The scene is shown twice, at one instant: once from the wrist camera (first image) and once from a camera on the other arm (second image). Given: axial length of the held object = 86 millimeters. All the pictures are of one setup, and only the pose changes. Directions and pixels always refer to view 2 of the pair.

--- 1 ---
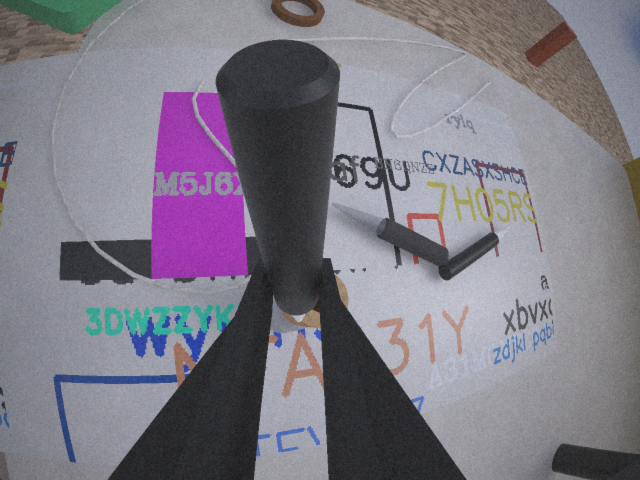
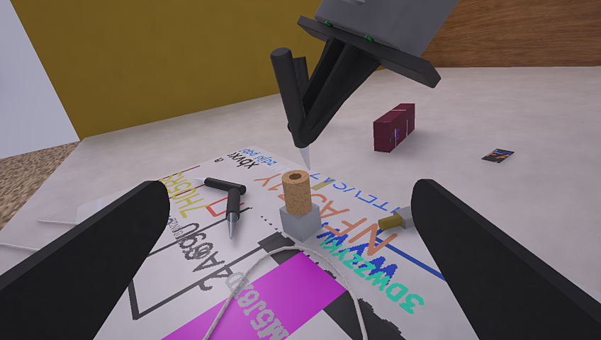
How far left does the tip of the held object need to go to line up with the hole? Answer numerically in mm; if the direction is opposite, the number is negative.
10.6
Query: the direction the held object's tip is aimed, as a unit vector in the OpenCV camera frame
[0.18, 0.68, 0.71]
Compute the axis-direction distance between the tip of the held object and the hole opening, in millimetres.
7.2 mm

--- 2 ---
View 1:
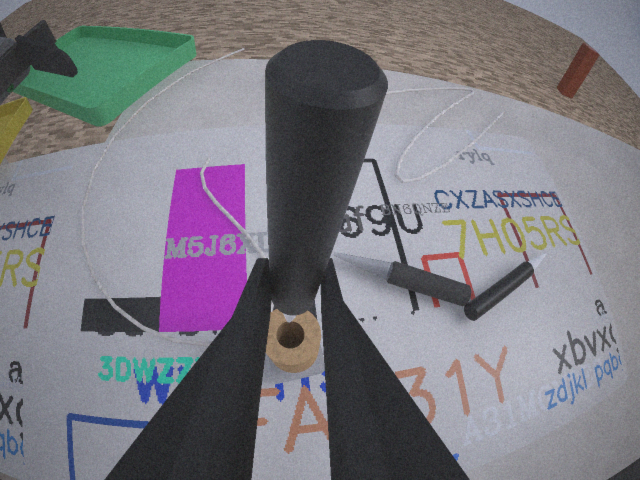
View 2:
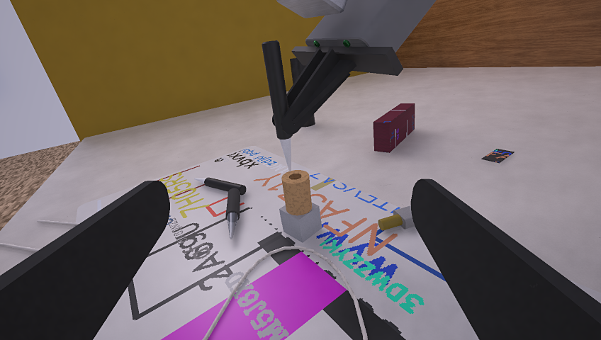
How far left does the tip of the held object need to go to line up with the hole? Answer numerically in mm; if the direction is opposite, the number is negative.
-3.2
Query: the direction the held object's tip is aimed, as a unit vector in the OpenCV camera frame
[0.12, 0.92, 0.37]
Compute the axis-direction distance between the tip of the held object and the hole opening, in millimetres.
6.1 mm

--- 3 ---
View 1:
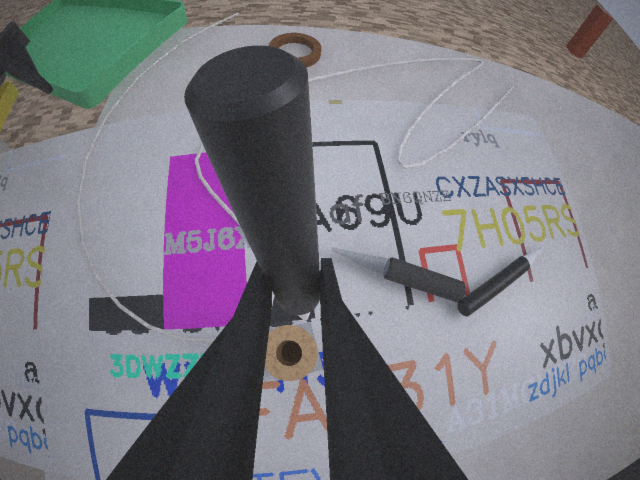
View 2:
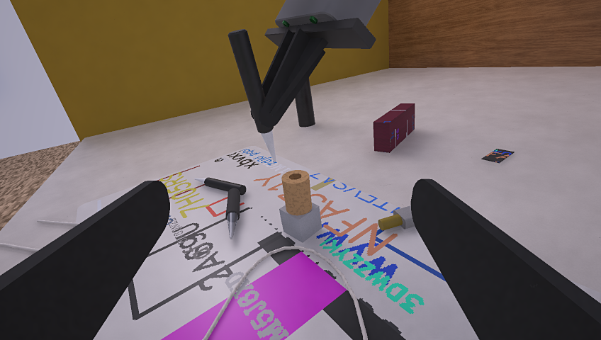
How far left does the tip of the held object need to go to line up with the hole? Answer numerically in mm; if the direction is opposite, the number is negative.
-13.0
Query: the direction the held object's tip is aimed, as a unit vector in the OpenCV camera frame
[0.19, 0.82, 0.55]
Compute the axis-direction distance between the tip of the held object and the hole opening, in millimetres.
14.0 mm
